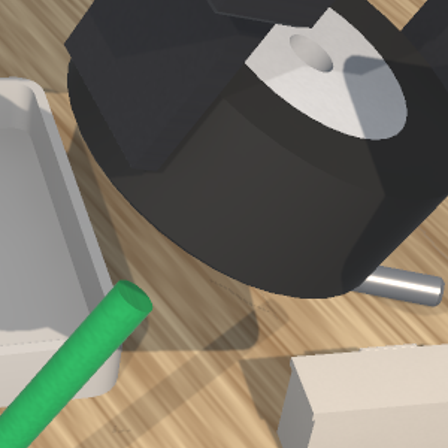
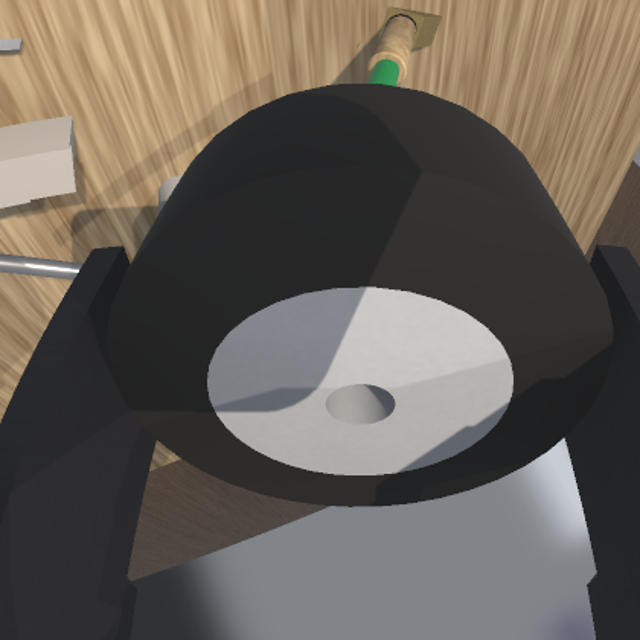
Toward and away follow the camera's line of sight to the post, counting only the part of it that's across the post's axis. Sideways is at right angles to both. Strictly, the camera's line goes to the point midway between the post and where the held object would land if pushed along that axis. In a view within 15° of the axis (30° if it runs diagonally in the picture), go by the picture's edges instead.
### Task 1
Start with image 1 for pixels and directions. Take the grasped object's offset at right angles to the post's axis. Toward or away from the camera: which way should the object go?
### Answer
Away from the camera

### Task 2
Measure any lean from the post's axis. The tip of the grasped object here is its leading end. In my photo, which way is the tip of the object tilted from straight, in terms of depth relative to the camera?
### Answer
Away from the camera

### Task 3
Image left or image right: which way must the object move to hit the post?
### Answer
Image right
